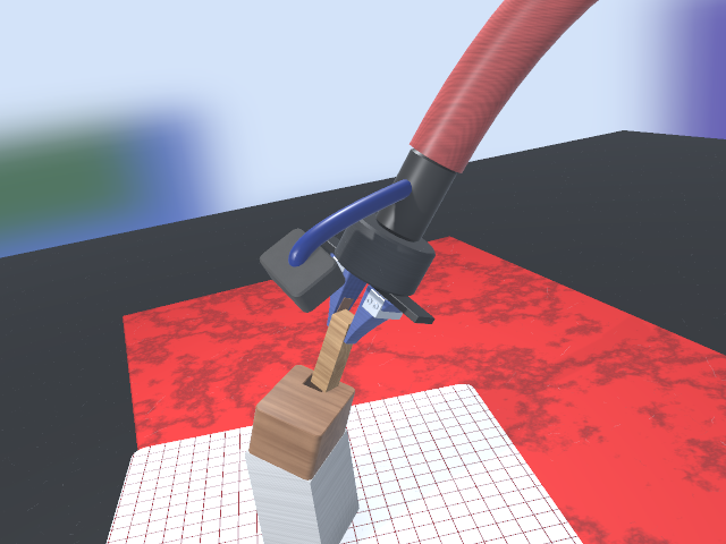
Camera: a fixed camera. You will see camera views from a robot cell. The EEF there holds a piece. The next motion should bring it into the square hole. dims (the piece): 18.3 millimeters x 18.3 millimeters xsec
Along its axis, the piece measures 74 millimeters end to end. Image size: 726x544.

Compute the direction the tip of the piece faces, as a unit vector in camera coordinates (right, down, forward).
[-0.29, 0.85, 0.44]

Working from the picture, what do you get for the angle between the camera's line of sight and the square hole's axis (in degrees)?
53.3 deg

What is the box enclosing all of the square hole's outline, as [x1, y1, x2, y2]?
[303, 373, 330, 391]

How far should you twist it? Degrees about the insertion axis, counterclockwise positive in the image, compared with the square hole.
+16.0

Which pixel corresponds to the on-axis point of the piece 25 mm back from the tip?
(331, 362)

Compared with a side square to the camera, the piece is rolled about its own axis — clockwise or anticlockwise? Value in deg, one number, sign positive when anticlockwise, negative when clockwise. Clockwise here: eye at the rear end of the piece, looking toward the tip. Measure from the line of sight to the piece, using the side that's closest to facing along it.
-29.9

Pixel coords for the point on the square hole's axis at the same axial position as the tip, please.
(317, 381)

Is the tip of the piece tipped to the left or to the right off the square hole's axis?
Left

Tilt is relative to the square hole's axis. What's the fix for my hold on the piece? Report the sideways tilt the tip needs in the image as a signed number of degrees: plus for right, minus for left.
4.9°

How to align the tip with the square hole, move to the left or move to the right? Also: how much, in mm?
Left, 6.8 mm

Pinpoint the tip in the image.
(324, 384)

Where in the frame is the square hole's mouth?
(316, 382)

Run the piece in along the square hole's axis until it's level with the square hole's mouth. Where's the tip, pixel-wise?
(324, 385)
